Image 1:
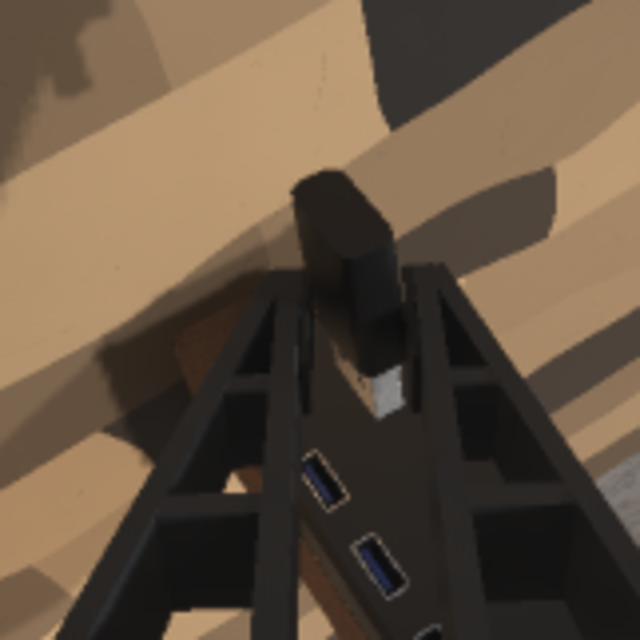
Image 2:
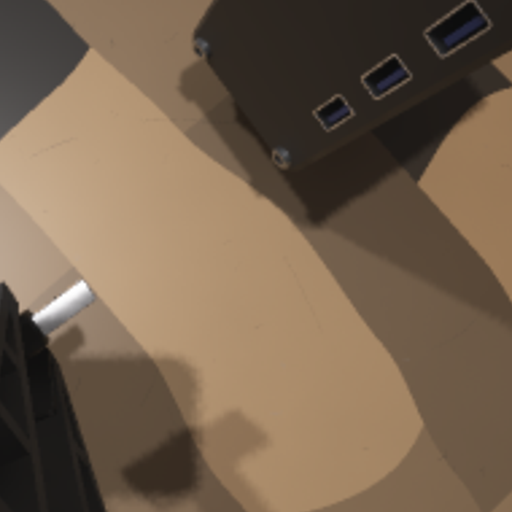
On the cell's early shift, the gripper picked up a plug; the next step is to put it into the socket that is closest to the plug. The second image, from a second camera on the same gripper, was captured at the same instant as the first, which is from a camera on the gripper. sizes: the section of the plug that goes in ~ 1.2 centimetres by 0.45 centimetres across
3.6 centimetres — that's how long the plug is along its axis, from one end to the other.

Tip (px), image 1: (369, 384)
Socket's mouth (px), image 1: (380, 565)
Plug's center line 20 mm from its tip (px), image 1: (354, 296)
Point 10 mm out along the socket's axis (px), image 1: (379, 547)
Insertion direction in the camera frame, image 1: [0.06, 0.54, 0.84]
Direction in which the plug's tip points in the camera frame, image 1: [0.12, 0.62, 0.78]
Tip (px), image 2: (88, 288)
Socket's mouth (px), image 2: (385, 77)
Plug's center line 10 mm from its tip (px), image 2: (46, 319)
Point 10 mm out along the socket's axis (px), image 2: (342, 109)
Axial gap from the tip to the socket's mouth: 67.8 mm
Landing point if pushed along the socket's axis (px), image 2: (374, 75)
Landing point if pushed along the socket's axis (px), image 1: (380, 552)
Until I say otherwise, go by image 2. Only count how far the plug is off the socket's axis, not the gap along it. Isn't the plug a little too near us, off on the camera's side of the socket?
No
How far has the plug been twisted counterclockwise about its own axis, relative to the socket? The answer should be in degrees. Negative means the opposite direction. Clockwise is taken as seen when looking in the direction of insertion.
-2
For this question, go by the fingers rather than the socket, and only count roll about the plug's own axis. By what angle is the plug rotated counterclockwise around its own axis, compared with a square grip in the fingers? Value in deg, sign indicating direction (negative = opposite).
29
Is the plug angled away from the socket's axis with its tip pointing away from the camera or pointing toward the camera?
Toward
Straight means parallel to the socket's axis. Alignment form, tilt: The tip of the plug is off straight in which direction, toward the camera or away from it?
The tip is off straight by 7° toward the camera.
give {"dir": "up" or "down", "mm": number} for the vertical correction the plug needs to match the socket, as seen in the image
{"dir": "down", "mm": 1.6}
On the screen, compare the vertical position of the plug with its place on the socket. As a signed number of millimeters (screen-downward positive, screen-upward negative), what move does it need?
+1.6 mm
